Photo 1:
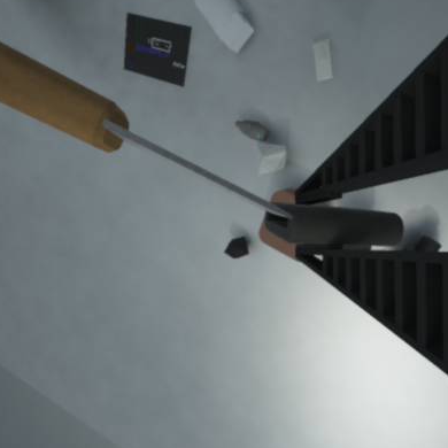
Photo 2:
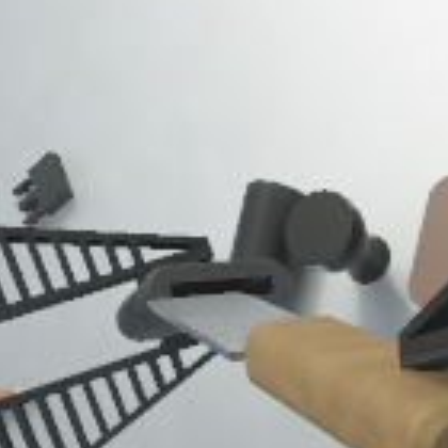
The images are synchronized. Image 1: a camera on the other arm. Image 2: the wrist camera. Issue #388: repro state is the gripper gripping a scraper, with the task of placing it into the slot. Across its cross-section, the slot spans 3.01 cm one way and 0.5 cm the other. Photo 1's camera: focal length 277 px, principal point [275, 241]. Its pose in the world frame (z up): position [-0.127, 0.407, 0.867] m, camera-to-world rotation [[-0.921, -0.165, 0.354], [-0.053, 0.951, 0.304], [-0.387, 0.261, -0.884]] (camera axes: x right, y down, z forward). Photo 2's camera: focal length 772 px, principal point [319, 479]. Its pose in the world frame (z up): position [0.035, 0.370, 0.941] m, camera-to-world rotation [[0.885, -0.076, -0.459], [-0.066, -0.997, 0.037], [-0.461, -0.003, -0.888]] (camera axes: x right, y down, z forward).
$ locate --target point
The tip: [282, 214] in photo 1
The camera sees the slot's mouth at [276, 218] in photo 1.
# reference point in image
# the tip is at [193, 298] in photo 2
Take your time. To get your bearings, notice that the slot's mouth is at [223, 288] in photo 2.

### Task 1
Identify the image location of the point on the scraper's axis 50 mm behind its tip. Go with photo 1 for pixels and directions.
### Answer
[151, 149]
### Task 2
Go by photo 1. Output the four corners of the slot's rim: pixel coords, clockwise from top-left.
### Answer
[267, 209], [288, 215], [287, 228], [267, 220]
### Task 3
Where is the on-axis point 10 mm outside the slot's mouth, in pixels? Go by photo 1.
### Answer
[252, 216]
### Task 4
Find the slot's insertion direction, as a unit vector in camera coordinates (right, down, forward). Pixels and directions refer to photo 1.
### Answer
[0.96, 0.03, 0.28]
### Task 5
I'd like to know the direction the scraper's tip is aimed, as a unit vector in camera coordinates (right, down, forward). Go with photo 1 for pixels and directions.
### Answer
[0.87, 0.40, 0.30]
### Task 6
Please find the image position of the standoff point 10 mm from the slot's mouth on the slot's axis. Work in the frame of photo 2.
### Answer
[234, 280]
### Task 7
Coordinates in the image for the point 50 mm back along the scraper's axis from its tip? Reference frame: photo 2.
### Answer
[269, 338]
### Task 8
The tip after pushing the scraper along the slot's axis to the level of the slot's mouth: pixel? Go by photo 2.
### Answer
[193, 298]
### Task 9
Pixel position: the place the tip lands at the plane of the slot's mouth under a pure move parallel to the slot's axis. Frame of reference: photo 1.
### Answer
[283, 214]
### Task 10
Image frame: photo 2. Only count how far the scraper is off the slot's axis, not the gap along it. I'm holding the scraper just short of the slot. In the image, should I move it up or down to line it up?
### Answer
up
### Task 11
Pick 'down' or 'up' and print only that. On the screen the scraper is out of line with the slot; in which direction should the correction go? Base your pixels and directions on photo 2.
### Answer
up
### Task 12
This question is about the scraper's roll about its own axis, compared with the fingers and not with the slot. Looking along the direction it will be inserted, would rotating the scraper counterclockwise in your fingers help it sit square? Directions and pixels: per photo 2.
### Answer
No
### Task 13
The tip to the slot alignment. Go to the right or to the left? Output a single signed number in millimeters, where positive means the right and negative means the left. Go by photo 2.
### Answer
8.7
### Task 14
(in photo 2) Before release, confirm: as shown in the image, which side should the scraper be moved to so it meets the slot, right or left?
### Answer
Right
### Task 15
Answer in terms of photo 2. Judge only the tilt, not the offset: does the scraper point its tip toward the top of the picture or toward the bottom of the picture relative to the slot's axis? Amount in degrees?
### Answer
up, 21°
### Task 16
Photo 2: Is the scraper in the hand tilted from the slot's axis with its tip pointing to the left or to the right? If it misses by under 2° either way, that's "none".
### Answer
left
